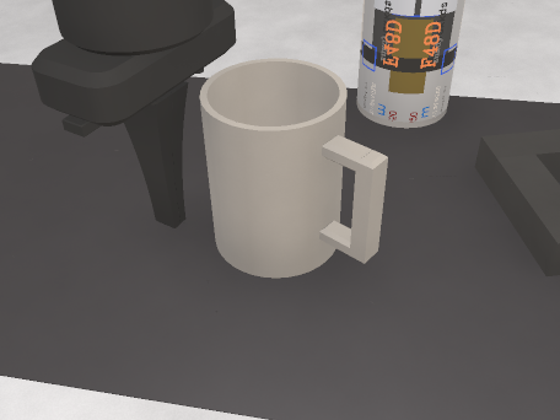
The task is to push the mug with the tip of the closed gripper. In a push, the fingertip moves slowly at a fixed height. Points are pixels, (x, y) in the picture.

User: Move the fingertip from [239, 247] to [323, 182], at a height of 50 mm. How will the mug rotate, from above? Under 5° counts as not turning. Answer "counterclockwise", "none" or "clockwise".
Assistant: counterclockwise
